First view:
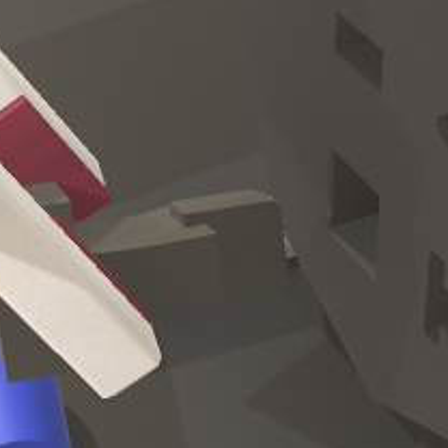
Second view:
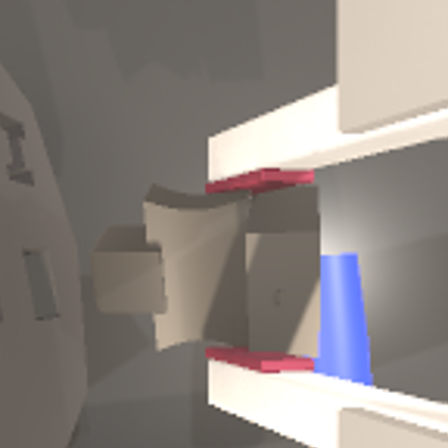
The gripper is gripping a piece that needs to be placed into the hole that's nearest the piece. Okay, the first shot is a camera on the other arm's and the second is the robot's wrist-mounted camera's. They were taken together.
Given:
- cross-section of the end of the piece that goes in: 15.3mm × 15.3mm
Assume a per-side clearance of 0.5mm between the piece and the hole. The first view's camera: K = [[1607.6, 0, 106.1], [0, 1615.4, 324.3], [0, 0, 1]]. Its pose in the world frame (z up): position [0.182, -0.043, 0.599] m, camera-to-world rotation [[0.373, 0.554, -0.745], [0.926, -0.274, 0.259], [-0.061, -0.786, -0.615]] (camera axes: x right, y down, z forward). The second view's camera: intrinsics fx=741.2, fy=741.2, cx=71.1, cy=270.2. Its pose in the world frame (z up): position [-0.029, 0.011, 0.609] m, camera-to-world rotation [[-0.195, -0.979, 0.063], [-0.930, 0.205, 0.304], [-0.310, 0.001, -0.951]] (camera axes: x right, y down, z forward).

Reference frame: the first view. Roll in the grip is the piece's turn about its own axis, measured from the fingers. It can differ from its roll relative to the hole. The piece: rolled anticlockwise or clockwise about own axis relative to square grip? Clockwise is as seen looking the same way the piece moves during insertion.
anticlockwise
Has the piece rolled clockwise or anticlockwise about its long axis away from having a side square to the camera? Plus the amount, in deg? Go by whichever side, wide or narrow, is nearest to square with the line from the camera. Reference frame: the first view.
clockwise, 11°
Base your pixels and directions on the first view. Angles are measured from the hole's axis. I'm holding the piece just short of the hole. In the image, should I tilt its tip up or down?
Up
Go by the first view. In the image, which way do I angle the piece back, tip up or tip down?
Tip up
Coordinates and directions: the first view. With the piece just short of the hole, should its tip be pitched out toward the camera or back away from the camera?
Back away from the camera
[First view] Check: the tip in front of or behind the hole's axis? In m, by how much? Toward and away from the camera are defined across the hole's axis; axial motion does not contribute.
in front, 0.0002 m
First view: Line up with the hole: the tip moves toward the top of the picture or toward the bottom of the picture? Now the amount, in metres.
up, 0.0004 m
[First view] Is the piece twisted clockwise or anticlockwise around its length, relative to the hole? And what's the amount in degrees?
anticlockwise, 25°
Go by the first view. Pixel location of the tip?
(275, 237)
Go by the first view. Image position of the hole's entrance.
(351, 213)
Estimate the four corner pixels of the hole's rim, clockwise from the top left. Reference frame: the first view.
(330, 150), (377, 197), (373, 276), (328, 228)
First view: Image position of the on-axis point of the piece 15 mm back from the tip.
(188, 251)
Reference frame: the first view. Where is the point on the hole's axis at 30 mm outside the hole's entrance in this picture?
(192, 259)
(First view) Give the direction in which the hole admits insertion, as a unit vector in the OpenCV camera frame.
[0.93, -0.27, 0.26]
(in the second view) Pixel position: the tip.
(100, 268)
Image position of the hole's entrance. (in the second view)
(42, 282)
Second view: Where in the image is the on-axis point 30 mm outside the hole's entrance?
(162, 256)
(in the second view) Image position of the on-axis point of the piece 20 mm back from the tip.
(185, 268)
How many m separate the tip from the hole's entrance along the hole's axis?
0.0148 m
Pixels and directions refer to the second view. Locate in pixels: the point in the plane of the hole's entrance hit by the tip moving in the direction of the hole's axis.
(42, 281)
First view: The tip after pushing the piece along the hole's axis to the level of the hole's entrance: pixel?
(353, 215)
